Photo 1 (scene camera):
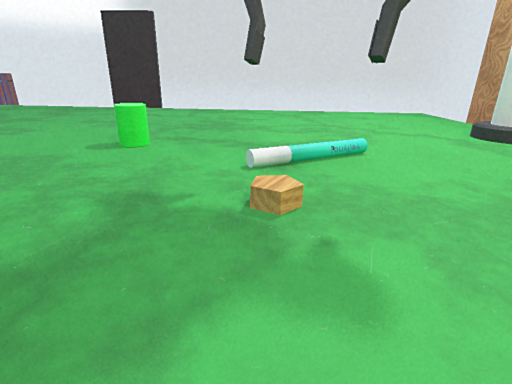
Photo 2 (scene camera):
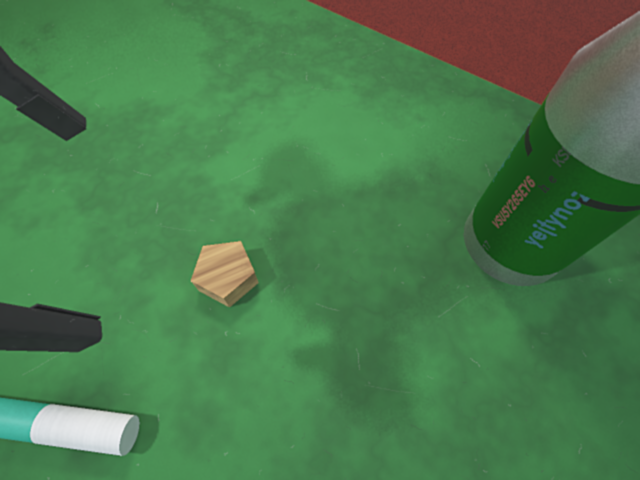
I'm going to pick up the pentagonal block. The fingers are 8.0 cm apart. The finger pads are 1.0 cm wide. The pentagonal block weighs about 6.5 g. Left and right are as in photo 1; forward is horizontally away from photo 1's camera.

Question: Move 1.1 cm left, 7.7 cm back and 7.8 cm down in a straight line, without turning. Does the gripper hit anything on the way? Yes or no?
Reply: No
